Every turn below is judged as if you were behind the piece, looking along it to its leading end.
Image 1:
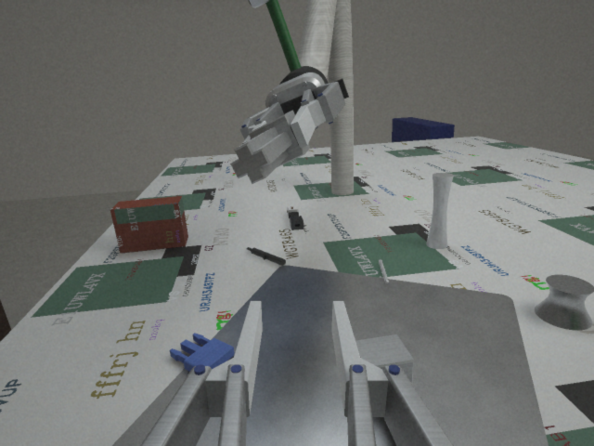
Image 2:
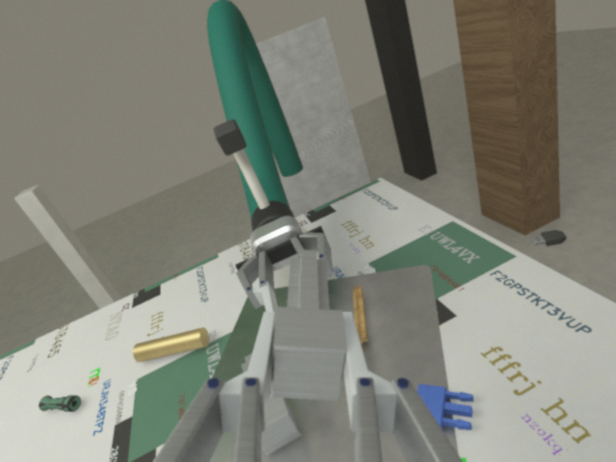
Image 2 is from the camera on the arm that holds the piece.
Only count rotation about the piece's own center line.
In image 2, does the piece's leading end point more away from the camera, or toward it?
Away
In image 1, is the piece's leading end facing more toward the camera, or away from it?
Toward
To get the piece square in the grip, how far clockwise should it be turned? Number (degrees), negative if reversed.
-5
